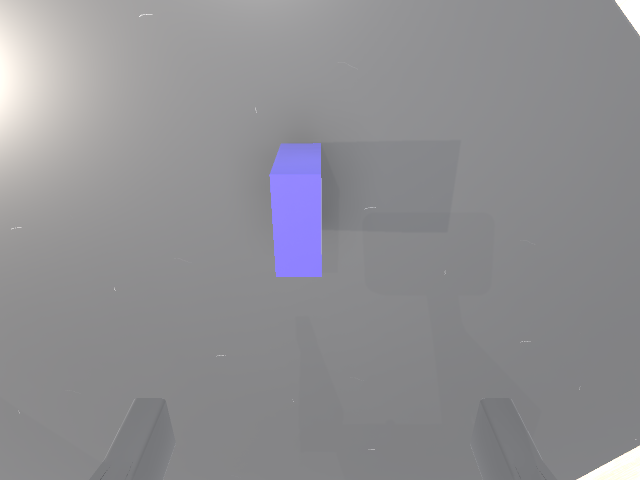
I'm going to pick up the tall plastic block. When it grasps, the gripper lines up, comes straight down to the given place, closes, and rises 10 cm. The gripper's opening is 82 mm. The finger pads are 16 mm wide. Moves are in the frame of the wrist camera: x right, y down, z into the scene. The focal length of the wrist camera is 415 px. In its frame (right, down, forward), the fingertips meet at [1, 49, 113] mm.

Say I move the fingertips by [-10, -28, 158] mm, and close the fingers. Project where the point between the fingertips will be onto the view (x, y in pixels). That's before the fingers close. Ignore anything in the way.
[305, 272]

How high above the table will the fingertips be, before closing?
34 mm

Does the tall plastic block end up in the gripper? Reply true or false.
false
